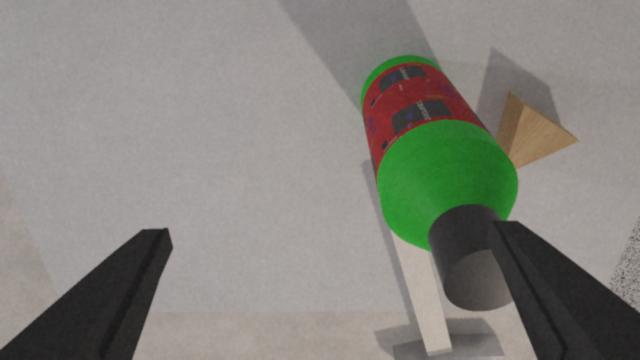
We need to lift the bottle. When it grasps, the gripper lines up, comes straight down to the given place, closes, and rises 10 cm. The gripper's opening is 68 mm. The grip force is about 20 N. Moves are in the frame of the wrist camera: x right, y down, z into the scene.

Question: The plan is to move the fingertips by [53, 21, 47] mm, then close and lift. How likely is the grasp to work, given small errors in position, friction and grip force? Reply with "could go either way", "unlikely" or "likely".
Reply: could go either way
